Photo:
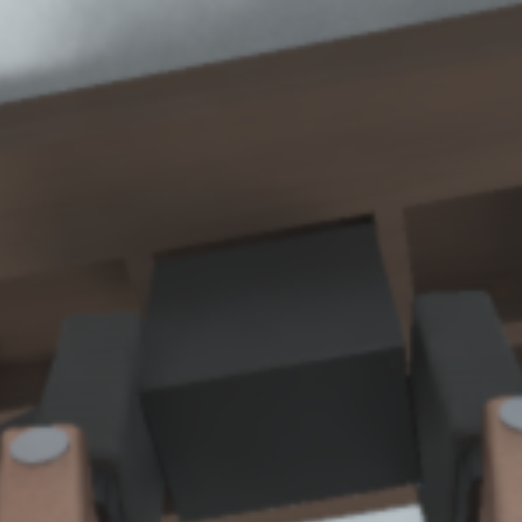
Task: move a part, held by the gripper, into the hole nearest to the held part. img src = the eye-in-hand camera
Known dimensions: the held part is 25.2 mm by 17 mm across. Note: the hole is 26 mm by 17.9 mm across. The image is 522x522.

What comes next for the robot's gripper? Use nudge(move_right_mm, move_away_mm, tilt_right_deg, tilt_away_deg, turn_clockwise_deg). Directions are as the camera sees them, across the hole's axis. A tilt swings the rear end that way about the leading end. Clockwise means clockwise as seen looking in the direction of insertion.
nudge(0.0, 0.2, 0, 0, 0)

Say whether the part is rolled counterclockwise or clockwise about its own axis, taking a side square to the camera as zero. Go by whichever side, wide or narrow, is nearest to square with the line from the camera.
counterclockwise

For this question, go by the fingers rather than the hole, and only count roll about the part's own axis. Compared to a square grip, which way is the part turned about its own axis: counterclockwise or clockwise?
counterclockwise
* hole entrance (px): (276, 299)
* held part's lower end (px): (277, 306)
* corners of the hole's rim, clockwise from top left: (151, 252), (374, 211), (393, 344), (187, 380)
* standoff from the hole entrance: 2 mm
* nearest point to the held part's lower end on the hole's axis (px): (277, 308)
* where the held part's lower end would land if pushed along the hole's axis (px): (276, 298)
